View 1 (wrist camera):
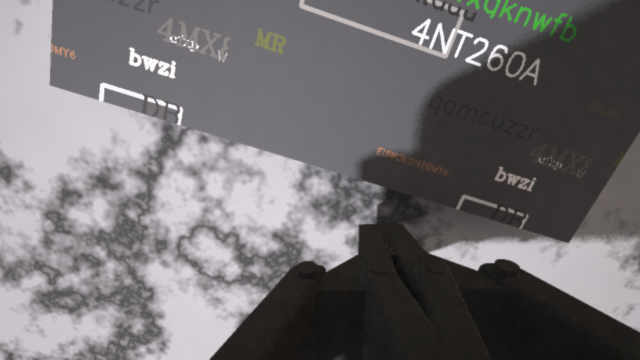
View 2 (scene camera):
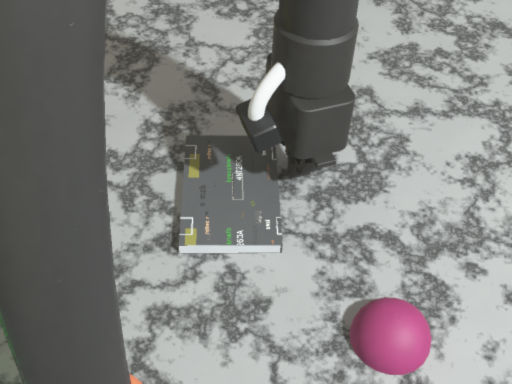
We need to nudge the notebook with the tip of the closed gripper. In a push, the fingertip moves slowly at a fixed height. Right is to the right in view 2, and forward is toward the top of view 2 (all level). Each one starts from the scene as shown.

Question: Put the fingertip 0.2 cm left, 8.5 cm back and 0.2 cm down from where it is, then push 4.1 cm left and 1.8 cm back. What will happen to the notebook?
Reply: It slides, and turns clockwise by about 20° (seen from above).

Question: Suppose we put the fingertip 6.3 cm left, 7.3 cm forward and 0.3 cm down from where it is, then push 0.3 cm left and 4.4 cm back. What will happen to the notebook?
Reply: It slides along with almost no turn.

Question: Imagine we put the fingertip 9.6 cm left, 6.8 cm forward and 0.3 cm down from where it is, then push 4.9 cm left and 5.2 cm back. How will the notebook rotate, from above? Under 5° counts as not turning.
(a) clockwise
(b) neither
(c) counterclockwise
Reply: c

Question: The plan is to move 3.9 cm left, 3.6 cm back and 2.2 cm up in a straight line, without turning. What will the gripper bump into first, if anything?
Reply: Nothing

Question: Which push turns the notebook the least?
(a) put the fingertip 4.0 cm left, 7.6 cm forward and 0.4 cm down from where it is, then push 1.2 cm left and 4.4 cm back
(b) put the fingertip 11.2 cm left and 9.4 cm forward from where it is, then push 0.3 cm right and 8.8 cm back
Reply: (a)

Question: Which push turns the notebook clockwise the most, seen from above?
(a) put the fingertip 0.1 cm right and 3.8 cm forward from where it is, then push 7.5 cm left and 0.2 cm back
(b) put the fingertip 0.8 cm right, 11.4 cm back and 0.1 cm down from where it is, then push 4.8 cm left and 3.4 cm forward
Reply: (b)

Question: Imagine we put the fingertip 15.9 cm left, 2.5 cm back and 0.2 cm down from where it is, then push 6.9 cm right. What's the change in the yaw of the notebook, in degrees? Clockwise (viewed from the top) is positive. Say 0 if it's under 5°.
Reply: 0

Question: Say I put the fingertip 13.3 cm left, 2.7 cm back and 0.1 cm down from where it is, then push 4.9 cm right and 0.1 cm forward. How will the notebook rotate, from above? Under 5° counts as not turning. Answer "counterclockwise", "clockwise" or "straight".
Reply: straight

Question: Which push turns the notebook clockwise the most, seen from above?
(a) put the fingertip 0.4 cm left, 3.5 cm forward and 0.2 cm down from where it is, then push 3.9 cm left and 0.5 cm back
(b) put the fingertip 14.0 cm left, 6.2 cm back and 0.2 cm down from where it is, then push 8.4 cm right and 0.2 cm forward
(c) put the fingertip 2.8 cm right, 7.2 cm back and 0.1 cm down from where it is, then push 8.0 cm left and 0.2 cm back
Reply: (c)
